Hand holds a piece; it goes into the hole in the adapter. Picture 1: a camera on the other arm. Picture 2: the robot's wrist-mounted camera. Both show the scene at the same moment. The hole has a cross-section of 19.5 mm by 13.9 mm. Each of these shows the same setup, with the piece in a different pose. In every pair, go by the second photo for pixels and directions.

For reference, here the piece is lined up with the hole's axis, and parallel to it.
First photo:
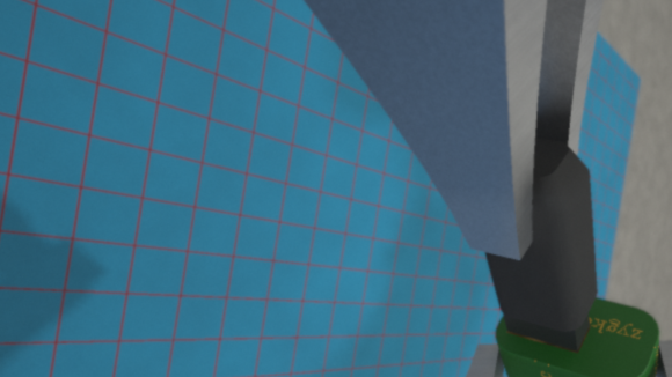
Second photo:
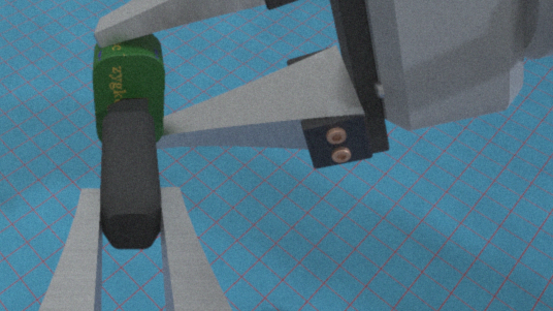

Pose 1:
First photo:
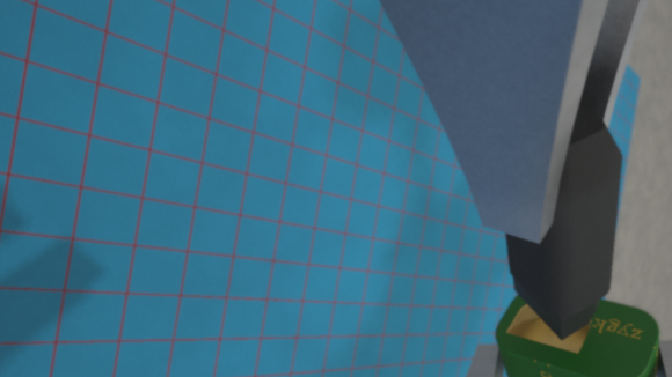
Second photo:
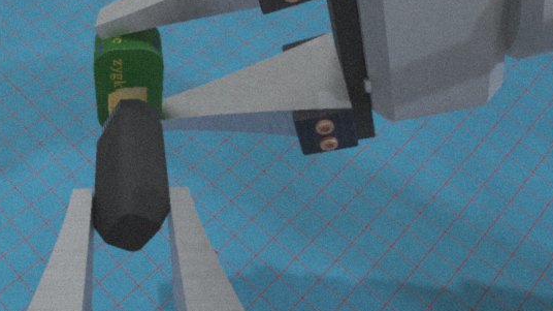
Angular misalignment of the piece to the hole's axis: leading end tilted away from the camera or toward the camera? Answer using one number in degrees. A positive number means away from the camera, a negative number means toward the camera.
5
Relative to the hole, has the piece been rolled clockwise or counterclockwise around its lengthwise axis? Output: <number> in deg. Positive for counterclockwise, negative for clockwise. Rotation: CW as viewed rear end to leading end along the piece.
-30
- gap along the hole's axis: 8.8 mm
